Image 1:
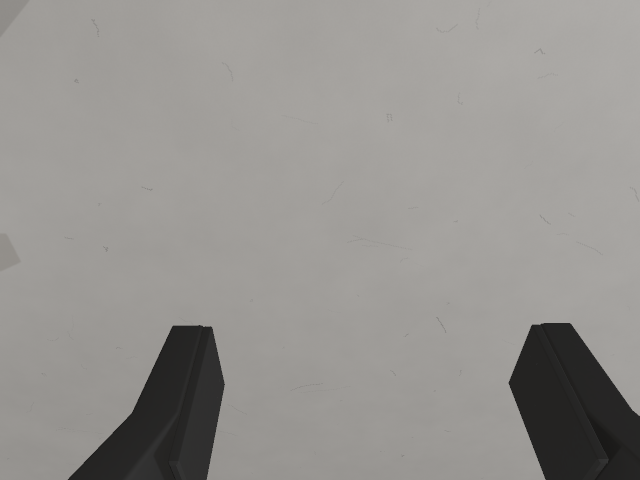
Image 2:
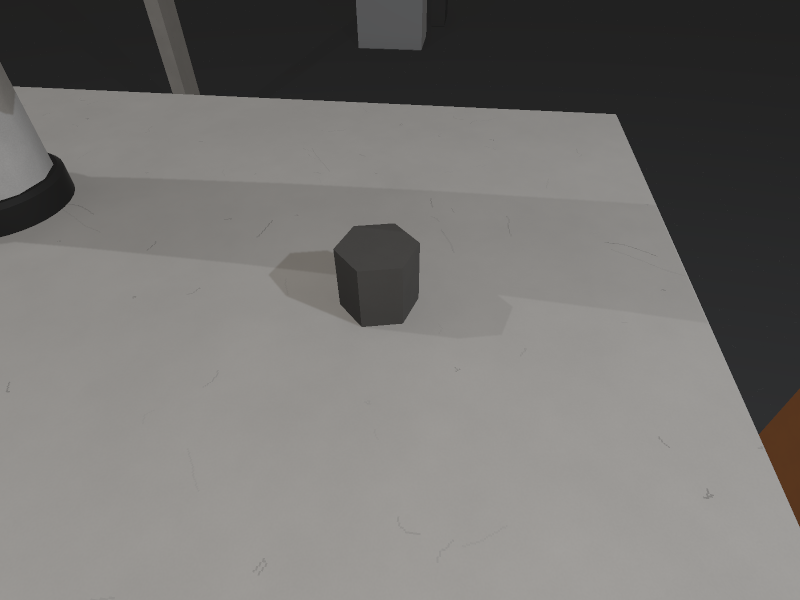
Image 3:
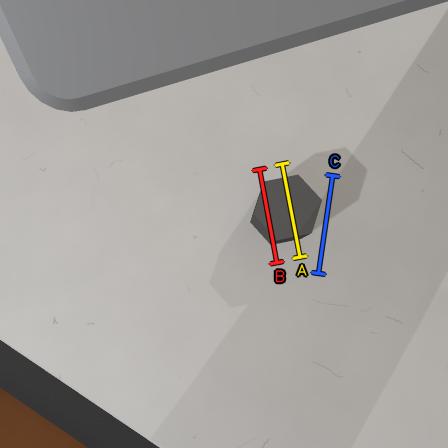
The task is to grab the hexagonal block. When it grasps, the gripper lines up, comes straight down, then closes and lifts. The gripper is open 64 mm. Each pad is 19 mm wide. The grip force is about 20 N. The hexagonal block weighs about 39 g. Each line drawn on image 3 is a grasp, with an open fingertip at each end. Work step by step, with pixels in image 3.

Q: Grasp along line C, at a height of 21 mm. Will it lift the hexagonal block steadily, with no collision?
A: Open fingertips: (318, 273) and (332, 175)
Way in: clear.
The fingers overlap it by 15 mm from their tips.
They meet a corner or a slope.
That's too steep for friction to hold.
Answer: No.
